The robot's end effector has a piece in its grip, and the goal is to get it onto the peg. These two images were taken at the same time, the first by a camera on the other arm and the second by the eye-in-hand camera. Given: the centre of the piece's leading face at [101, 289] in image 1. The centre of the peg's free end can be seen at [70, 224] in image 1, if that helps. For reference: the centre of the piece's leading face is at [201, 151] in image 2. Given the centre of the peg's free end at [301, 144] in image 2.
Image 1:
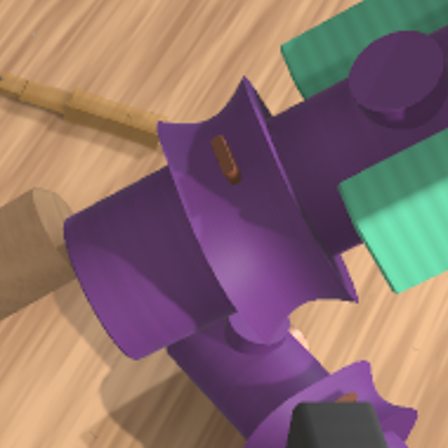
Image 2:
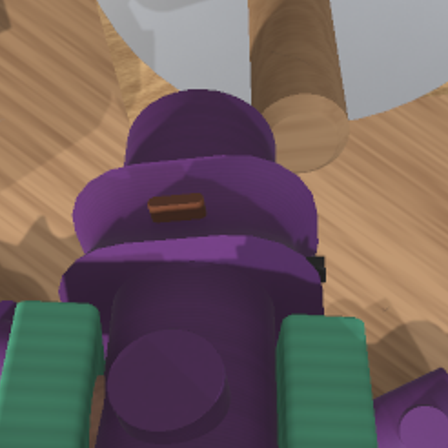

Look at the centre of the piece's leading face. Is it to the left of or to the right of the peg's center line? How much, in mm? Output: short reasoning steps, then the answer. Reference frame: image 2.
Leading end at [201, 151], peg at [301, 144]
Gap along the axis ≈ 1.9 mm
Pushed straight on, it lands at [201, 143]
Its miss has a component of 100.0 px left
Scale that way ≈ 6.44 px/mm
Offset = 100.0 / 6.44 = 15.5 mm
Answer: Left, 15.5 mm

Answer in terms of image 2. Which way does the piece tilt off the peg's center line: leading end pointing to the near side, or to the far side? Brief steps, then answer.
Leading end at [201, 151]
30 mm back along its center line: [193, 305]
If it were straight, that would be at [196, 300]
The difference has a component of 5.1 px to the far side
At about 4.91 px/mm, that's 5.1 / 4.91 = 1.0 mm
Its back end leans asin(1.0 / 30) = 2° that way, so its leading end points to the near side
Answer: Near side
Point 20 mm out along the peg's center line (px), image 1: [186, 157]
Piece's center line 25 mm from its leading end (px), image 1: [259, 209]
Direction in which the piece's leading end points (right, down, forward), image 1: [-0.84, 0.43, 0.34]
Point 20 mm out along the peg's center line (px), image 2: [310, 236]
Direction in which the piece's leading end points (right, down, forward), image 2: [0.03, -0.83, 0.55]
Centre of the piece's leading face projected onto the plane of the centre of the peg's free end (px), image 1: [90, 295]
